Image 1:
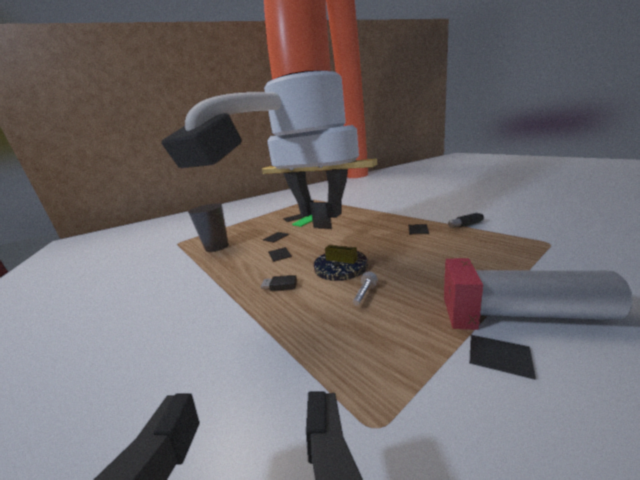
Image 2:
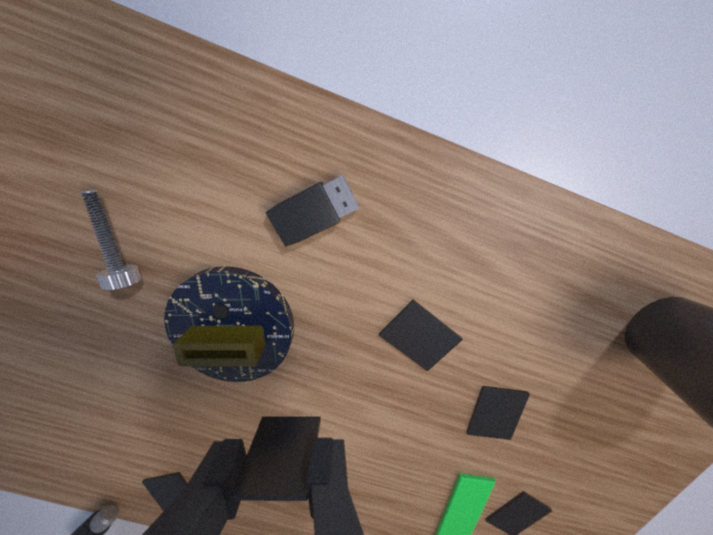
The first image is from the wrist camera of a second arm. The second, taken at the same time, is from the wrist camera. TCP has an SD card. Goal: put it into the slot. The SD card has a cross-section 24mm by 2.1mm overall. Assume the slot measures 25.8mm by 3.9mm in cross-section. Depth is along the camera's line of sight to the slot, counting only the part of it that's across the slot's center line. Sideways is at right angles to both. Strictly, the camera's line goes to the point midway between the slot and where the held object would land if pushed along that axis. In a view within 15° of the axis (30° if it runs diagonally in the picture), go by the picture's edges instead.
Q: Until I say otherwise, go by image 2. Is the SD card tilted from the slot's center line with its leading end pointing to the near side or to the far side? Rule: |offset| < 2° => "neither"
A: neither
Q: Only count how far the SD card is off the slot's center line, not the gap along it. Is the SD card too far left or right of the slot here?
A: right
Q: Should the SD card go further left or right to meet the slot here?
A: left
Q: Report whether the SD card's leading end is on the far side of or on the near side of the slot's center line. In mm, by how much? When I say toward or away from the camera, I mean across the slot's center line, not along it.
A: 5.7 mm to the far side
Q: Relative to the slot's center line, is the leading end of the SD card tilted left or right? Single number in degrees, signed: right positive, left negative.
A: 1
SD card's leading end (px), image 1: [322, 228]
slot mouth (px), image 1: [340, 247]
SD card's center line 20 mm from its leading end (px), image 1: [320, 212]
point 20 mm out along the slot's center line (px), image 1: [338, 230]
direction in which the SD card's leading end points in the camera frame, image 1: [0.13, 0.91, 0.40]
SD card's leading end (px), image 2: [291, 418]
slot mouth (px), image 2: [214, 355]
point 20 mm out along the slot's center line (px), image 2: [189, 389]
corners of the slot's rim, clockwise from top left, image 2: [183, 351], [244, 351], [246, 359], [185, 359]
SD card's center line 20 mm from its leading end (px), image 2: [278, 463]
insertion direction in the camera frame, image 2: [0.02, -0.35, 0.94]
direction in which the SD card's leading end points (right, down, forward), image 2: [0.03, -0.33, 0.94]
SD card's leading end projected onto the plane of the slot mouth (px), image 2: [296, 398]
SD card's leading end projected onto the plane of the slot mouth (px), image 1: [323, 237]
